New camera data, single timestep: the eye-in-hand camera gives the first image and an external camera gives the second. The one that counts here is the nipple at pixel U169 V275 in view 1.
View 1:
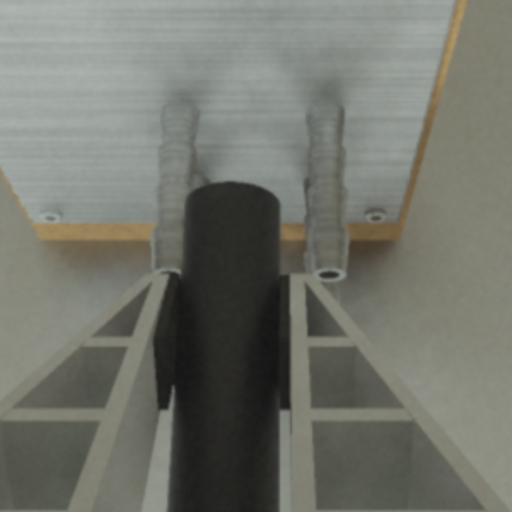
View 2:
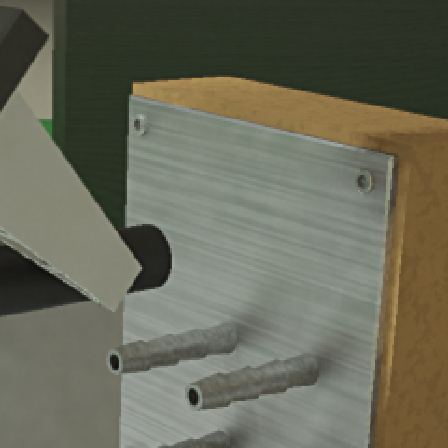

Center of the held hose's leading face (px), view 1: [232, 203]
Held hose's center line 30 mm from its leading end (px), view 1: [225, 435]
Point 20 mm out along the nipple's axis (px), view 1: [161, 402]
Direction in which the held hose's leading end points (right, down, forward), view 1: [0.00, -0.90, 0.44]
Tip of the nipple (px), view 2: [114, 361]
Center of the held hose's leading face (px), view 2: [152, 256]
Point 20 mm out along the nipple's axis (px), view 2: [32, 379]
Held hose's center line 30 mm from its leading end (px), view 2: [20, 278]
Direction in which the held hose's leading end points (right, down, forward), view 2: [0.78, -0.19, 0.60]
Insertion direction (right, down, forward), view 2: [0.78, -0.19, 0.60]
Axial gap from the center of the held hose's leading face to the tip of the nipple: 0.1 mm
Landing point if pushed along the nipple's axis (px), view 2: [153, 255]
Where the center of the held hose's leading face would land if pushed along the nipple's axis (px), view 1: [233, 202]
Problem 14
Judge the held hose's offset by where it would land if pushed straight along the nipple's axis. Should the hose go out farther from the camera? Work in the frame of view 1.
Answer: Yes
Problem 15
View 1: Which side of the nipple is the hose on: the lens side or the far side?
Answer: the lens side
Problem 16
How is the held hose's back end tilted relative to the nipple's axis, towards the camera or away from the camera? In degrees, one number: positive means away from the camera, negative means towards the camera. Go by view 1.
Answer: 0
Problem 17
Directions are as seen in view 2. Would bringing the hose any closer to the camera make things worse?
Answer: Yes
